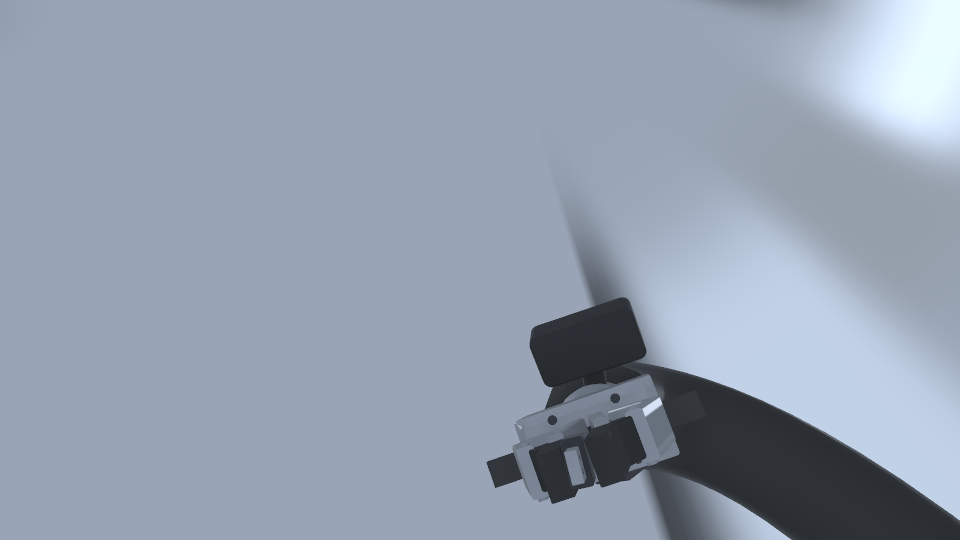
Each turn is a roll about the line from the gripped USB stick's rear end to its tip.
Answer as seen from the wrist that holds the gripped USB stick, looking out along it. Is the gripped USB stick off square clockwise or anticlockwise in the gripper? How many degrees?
6° anticlockwise

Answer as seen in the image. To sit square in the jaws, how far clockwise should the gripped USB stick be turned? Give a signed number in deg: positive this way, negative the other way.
-6
